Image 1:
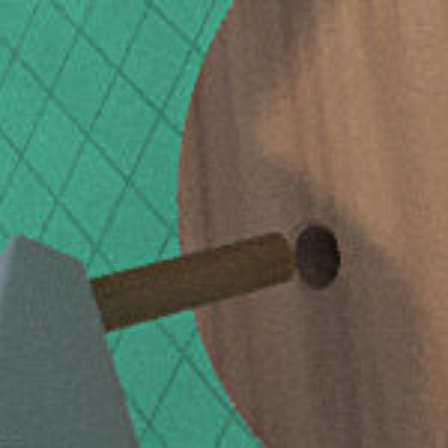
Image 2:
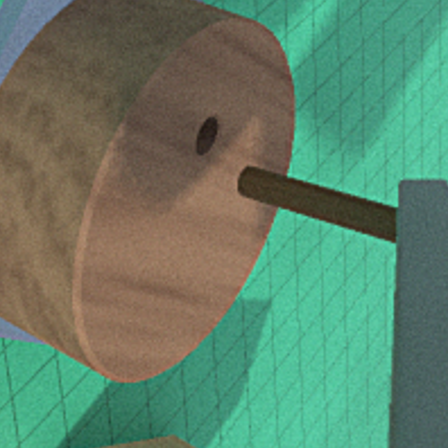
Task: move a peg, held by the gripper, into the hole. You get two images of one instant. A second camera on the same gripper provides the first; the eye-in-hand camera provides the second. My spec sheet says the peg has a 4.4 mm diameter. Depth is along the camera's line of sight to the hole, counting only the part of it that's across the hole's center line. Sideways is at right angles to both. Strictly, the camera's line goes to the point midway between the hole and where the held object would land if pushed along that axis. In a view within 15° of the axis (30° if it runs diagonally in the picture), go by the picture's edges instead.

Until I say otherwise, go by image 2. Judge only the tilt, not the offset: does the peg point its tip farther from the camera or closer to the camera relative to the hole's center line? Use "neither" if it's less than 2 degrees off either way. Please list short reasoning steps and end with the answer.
If it were straight, the peg would be seen about 63° from end-on
It's seen about 52° from end-on
Its tail end leans 63 - 52 = 11° closer to the camera, so its tip points farther from the camera
=> Farther
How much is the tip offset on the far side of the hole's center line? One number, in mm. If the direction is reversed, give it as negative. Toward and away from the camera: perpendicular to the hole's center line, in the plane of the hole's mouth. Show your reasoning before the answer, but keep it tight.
Image 2: tip at (247, 181), hole at (209, 136)
Image 1: tip at (277, 257), hole at (313, 256)
Let g be the gap along the axis, d the offset away from image 2's camera, and s the offset downward in image 2
s ≈ 3.7 mm
In image 2 it looks 7.4 mm out along the axis: 0.87 g + 0.49 d - 0.01 s = 7.4
In image 1 it looks 0.2 mm across the axis (down is positive): -0.99 d - 0.14 s = 0.2
Solving: g = 9.0 mm, d = -0.7 mm
=> -0.7
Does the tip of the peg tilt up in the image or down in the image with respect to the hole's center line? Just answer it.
Down
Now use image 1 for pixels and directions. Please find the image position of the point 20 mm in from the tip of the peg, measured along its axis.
(102, 304)
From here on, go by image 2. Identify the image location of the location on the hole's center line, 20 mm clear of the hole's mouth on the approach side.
(324, 183)
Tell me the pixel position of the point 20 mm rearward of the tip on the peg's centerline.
(361, 215)
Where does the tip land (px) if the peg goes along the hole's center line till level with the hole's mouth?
(197, 160)
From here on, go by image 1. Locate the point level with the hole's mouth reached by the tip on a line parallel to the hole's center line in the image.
(343, 258)
